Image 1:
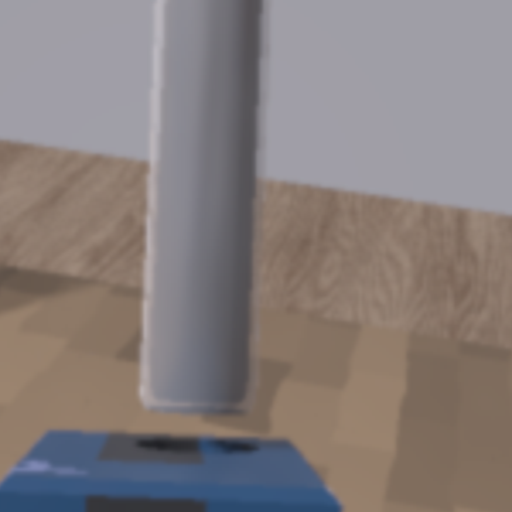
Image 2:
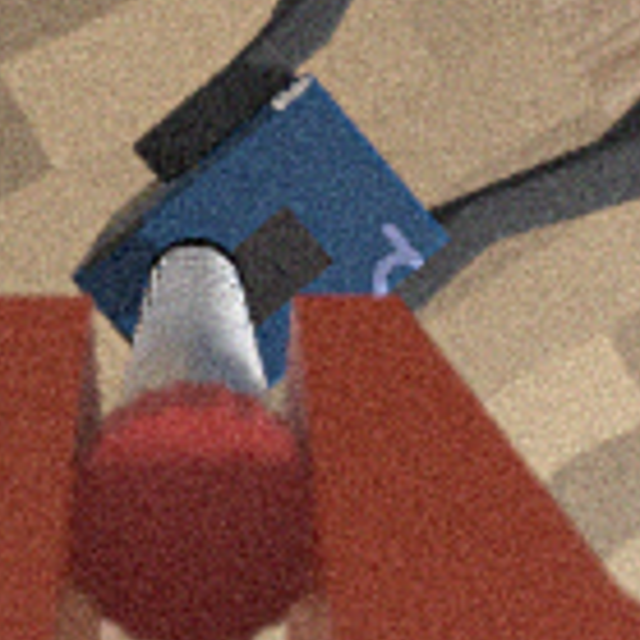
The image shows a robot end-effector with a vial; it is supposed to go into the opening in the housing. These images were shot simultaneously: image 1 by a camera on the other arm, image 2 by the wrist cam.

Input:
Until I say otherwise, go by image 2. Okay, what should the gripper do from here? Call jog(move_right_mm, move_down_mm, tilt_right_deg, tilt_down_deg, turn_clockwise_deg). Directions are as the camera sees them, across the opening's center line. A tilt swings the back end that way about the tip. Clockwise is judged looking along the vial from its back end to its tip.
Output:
jog(0.1, -0.1, 0, 0, 0)
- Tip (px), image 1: (197, 410)
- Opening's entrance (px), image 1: (196, 445)
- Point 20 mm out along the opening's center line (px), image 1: (205, 198)
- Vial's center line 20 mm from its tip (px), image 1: (207, 163)
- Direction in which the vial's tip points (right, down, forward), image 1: [-0.04, 1.00, -0.04]
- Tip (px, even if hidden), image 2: (193, 290)
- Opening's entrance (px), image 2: (194, 286)
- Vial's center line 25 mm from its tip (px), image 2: (193, 330)
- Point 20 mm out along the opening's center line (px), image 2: (194, 315)
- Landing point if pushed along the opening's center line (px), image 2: (193, 287)
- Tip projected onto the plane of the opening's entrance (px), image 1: (196, 445)
